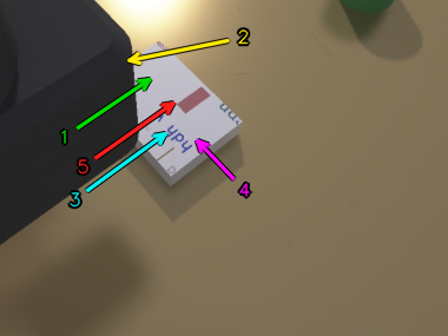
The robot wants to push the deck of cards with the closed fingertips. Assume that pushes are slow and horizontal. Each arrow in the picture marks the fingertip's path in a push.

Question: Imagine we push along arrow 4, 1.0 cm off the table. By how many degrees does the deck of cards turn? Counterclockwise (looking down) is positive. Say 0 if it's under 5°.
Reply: 0
